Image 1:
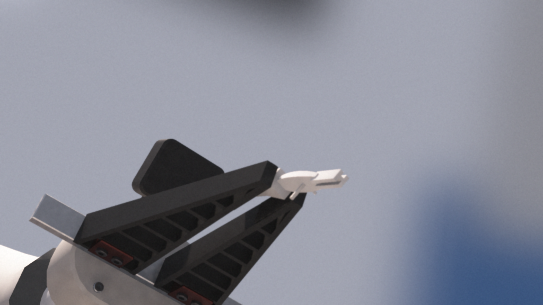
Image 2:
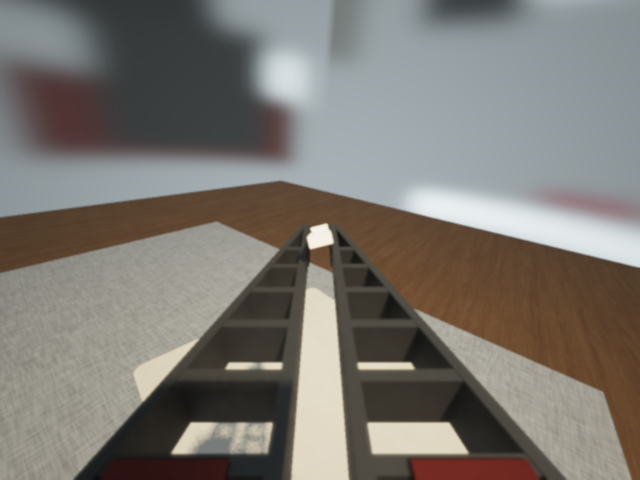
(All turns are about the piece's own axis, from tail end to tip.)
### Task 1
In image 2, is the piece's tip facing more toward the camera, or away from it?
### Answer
Away
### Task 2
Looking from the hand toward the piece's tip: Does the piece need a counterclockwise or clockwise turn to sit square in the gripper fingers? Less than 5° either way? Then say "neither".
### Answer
Clockwise
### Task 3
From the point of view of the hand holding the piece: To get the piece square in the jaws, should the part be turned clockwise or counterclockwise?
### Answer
Clockwise
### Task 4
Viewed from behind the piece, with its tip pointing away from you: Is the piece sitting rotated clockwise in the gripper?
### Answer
No
